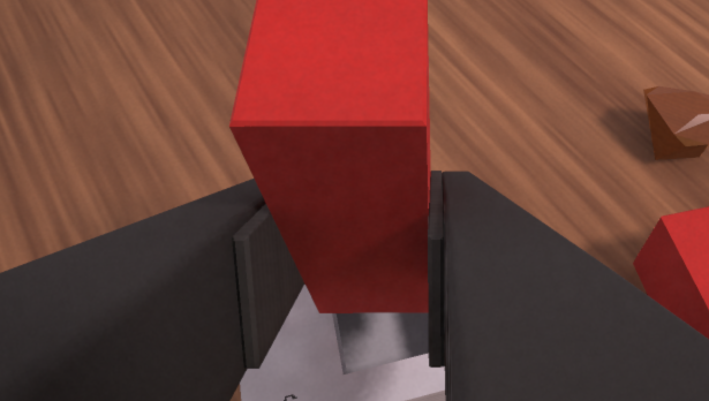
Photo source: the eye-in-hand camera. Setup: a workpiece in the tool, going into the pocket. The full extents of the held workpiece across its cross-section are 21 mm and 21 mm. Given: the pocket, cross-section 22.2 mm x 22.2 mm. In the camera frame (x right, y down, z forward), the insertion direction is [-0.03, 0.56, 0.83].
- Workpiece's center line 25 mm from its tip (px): x=365, y=197
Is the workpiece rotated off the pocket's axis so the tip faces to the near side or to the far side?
Far side
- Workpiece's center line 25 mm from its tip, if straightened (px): x=368, y=190
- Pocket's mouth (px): x=389, y=305
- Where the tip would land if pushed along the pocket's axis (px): x=379, y=270
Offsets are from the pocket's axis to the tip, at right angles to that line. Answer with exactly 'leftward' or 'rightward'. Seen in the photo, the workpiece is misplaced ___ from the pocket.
leftward
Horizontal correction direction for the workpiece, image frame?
right
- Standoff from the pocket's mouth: 3.5 mm
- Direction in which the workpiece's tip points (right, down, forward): [-0.01, 0.51, 0.86]
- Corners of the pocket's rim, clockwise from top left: x=324, y=269, x=430, y=245, x=460, y=345, x=343, y=374
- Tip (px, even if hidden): x=378, y=262
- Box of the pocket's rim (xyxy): [324, 245, 460, 374]
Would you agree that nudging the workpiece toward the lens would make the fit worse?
No
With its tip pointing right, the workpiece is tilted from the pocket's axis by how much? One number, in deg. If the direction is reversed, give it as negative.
1.5
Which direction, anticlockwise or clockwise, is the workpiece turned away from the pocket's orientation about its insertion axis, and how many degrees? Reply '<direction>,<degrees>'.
clockwise,14.6
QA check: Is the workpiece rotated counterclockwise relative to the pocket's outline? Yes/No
No
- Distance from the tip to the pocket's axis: 8.0 mm
